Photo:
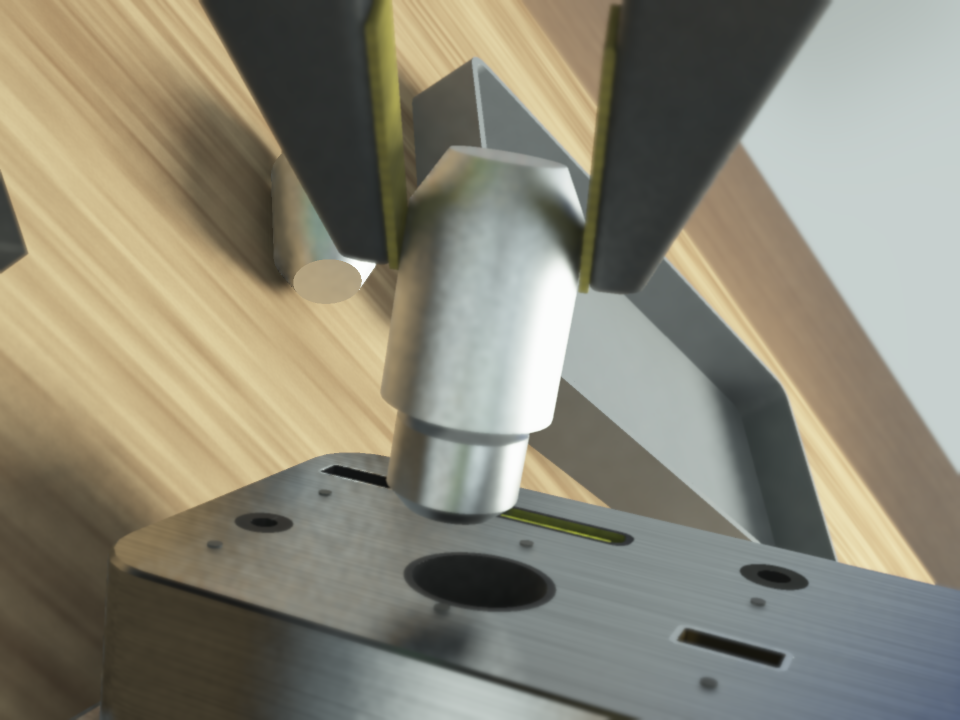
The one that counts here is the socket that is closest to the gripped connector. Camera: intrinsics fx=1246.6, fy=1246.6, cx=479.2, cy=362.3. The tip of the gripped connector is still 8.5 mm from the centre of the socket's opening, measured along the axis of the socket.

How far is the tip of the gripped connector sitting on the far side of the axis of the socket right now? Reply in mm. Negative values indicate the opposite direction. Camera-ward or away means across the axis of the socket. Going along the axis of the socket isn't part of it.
3

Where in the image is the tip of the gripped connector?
[448, 505]

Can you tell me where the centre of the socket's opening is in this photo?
[479, 580]

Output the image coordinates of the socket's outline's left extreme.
[412, 572]

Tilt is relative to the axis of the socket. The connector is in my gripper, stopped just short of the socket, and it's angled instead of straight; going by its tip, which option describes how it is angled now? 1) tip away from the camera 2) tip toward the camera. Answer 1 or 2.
1

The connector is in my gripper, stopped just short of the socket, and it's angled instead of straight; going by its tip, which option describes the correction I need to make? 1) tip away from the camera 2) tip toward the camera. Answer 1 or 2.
2

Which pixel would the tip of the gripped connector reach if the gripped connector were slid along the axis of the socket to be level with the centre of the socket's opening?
[442, 567]

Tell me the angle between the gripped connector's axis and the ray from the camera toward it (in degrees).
69°

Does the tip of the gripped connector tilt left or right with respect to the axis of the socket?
Left

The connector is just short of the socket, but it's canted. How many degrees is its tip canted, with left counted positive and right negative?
+3°

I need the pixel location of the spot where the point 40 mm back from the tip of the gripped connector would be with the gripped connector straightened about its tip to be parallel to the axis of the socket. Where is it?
[483, 196]

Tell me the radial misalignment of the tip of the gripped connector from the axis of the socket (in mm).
6 mm
